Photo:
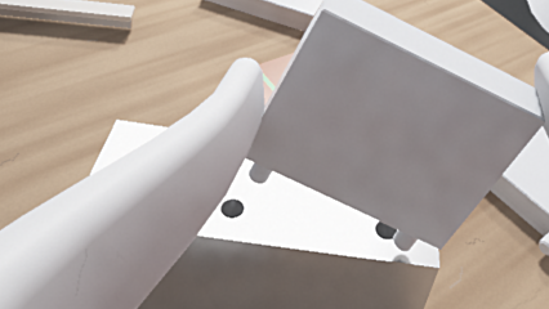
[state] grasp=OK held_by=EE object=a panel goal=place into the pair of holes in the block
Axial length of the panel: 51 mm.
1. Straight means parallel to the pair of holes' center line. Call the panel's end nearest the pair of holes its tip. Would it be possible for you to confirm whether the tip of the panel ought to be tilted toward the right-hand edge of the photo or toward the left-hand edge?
It ought to be tilted toward the right-hand edge.

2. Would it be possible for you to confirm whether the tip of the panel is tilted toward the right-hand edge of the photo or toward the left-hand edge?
It is tilted toward the left-hand edge.

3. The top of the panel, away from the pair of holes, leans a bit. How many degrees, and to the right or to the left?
15° to the right

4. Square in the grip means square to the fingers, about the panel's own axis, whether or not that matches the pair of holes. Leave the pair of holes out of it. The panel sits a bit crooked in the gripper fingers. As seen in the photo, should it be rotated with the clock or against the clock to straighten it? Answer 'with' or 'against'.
against

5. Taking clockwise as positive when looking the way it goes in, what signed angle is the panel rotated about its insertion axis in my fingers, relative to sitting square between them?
7°

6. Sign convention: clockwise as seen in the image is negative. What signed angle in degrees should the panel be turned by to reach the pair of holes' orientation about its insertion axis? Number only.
7

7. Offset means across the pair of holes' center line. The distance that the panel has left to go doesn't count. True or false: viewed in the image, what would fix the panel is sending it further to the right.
False

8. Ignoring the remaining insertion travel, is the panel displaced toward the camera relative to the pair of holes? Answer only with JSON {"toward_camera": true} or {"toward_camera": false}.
{"toward_camera": true}

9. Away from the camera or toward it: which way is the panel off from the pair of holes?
toward

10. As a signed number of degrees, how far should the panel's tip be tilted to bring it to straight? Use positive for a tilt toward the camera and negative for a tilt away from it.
-2°
